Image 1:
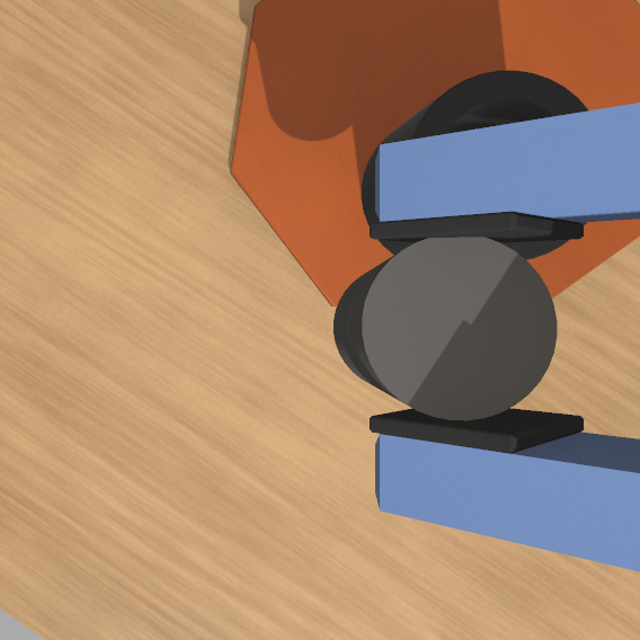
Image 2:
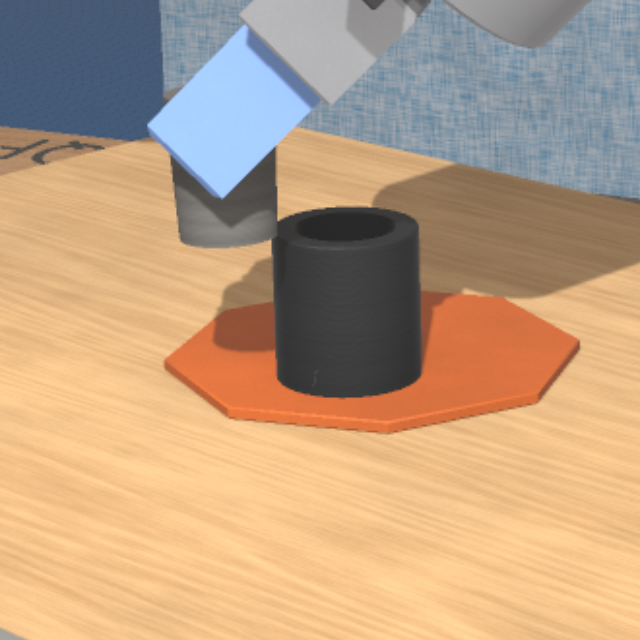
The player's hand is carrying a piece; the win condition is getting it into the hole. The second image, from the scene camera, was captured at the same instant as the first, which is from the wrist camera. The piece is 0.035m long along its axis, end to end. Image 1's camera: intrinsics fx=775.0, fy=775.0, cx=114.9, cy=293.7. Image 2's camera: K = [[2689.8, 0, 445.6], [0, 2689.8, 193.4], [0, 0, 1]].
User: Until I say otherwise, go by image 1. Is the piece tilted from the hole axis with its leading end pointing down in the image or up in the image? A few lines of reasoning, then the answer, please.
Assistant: Leading end at (397, 327)
30 mm back along its center line: (447, 326)
If it were straight, that would be at (456, 336)
The difference has a component of 11.1 px up in the image
At about 6.92 px/mm, that's 11.1 / 6.92 = 1.6 mm
Its rear end leans asin(1.6 / 30) = 3° that way, so its leading end points down in the image
Final answer: down

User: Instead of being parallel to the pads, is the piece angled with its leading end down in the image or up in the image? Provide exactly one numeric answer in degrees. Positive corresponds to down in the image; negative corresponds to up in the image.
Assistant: 3

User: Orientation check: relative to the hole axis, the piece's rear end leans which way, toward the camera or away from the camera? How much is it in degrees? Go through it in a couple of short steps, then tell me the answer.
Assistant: Leading end at (397, 327)
30 mm back along its center line: (447, 326)
If it were straight, that would be at (456, 336)
The difference has a component of 6.3 px toward the camera
At about 7.11 px/mm, that's 6.3 / 7.11 = 0.9 mm
Its rear end leans asin(0.9 / 30) = 2° that way, so its leading end points away from the camera
Final answer: toward, 2 degrees

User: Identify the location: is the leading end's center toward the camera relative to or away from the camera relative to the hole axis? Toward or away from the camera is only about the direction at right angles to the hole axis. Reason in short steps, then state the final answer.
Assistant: Image 1: leading end at (397, 327), hole at (507, 165)
Image 2: leading end at (228, 236), hole at (345, 226)
Let g be the gap along the axis, d the offset away from image 1's camera, and s the offset downward in image 1
s ≈ 26.1 mm
In image 1 it looks -26.3 mm out along the axis: 0.4 g + 0.9 d - 0.18 s = -26.3
In image 2 it looks -1.5 mm out along the axis: 0.96 g - 0.01 d - 0.28 s = -1.5
Solving: g = 5.8 mm, d = -26.6 mm
Final answer: toward

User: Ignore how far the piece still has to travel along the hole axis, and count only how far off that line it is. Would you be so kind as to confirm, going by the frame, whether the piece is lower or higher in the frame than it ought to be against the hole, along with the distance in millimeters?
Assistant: Lower, 26.1 mm

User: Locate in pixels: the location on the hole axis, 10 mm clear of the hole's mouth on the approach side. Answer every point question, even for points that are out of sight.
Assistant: (531, 156)

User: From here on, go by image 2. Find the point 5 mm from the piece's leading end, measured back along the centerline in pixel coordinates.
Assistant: (227, 215)

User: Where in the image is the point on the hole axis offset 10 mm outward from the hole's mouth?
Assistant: (344, 187)

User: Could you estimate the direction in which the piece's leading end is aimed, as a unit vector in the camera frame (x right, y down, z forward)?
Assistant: [0.05, 0.97, 0.22]

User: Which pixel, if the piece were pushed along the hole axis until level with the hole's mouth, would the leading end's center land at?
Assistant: (229, 260)

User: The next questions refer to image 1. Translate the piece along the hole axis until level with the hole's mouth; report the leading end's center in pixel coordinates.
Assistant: (388, 326)
